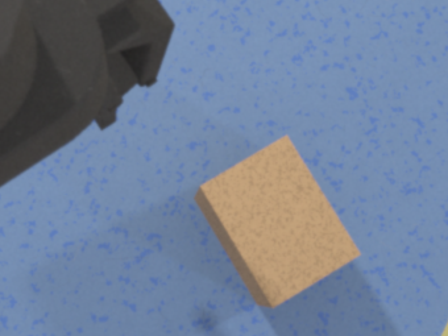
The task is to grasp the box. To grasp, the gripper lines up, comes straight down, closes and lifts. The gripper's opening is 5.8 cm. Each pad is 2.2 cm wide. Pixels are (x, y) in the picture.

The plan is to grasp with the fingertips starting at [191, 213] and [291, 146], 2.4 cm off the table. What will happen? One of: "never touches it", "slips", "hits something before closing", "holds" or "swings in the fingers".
holds
